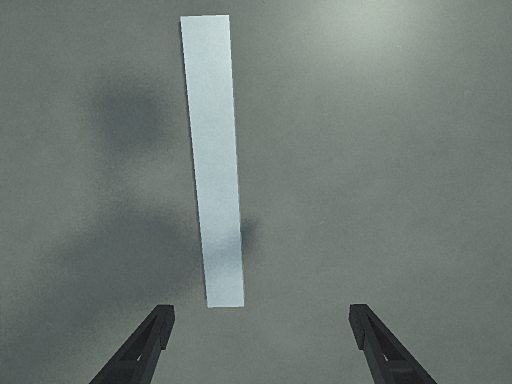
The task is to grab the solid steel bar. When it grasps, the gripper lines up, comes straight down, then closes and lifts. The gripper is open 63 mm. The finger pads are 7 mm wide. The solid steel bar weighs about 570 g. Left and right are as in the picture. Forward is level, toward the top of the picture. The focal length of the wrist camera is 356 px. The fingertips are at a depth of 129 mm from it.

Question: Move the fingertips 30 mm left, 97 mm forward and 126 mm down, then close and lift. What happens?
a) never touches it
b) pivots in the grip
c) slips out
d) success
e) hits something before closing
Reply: b

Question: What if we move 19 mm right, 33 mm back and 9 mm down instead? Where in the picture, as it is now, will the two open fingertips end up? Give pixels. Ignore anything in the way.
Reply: (230, 363) and (382, 363)

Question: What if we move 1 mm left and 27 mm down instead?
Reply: (185, 270) and (330, 270)
